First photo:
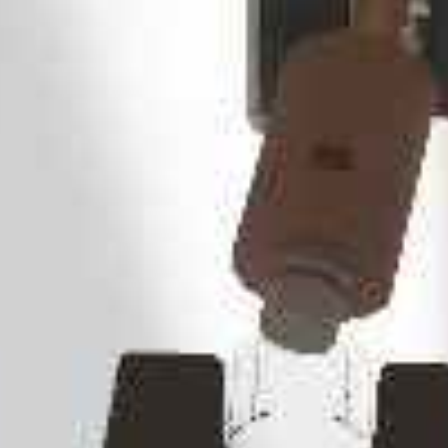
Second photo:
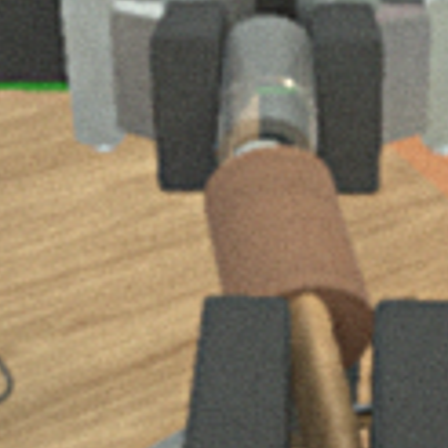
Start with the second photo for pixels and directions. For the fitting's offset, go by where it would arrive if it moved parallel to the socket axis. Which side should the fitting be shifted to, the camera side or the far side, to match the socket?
The far side, 2 mm.
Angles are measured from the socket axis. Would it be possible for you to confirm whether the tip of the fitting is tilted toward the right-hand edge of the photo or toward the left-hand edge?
It is tilted toward the left-hand edge.
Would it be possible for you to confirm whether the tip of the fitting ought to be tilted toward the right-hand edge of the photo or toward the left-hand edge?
It ought to be tilted toward the right-hand edge.
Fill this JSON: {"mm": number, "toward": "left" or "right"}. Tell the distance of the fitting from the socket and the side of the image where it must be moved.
{"mm": 1, "toward": "right"}
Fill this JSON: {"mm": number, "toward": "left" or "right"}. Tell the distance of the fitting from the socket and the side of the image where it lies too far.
{"mm": 1, "toward": "left"}
